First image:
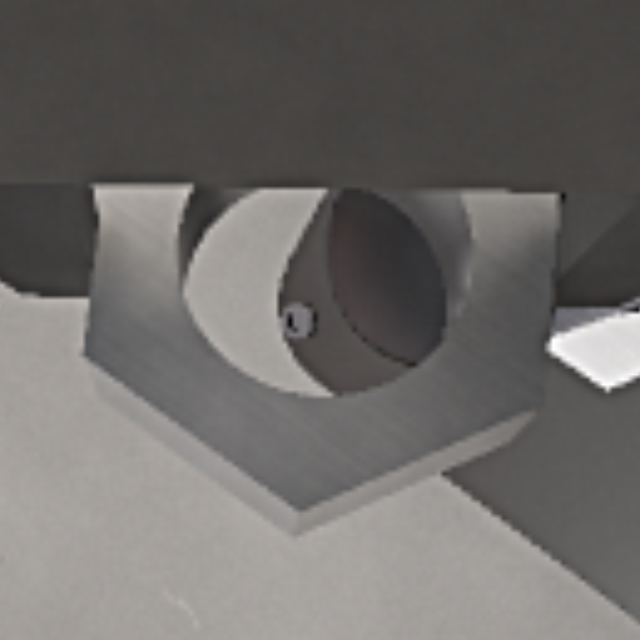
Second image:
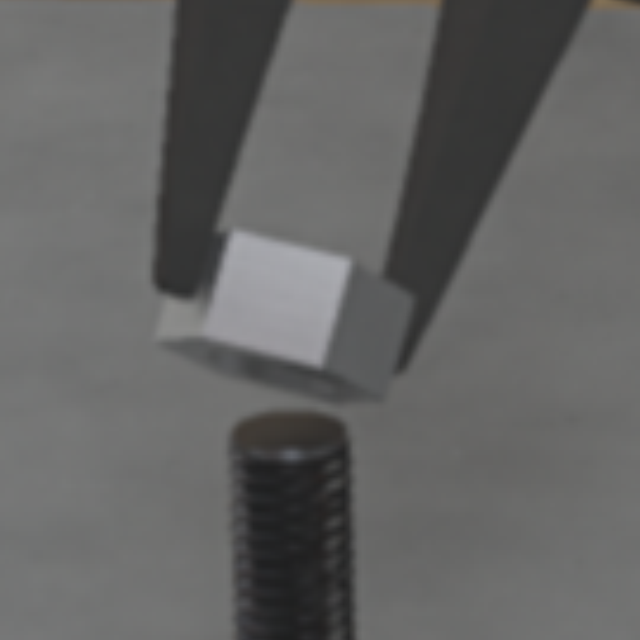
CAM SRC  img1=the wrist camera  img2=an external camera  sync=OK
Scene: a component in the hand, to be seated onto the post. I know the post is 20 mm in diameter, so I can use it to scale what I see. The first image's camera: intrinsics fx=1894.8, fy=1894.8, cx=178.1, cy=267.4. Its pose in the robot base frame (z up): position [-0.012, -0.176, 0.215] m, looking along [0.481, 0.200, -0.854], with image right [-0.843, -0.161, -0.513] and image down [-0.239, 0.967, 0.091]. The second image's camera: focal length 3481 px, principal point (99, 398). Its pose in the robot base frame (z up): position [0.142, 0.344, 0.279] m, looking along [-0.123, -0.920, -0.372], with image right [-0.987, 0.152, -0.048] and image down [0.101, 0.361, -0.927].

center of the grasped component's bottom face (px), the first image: (314, 304)
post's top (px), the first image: (425, 255)
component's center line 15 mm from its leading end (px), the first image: (323, 257)
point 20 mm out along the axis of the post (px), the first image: (316, 278)
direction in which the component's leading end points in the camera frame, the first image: [0.03, 0.24, 0.97]
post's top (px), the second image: (289, 431)
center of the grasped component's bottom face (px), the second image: (269, 372)
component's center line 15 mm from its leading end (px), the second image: (295, 279)
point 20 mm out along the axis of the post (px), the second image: (285, 310)
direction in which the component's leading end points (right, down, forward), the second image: [-0.27, 0.95, -0.13]
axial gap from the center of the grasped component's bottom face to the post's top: 11.7 mm
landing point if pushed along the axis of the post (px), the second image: (271, 442)
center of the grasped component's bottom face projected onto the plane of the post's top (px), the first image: (377, 289)
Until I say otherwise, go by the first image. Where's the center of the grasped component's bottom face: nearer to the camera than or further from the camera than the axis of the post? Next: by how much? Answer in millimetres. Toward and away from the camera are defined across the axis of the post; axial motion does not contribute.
further, 5.0 mm
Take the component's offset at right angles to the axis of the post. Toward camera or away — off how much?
5.0 mm away from the camera.
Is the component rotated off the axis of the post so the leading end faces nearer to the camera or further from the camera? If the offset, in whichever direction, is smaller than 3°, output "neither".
further
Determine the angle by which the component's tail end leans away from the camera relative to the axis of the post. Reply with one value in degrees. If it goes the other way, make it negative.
-32.8
